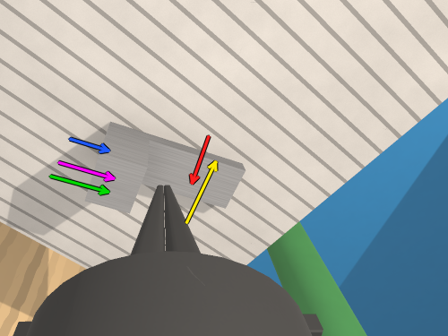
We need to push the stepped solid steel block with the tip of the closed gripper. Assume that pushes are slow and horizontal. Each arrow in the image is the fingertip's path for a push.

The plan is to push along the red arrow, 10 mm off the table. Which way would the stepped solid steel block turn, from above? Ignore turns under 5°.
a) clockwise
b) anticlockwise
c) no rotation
a

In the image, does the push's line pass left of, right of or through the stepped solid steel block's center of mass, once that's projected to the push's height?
Right of it

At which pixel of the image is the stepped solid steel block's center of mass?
(145, 167)

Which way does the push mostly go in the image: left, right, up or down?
down

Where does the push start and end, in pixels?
From (208, 136) to (192, 182)
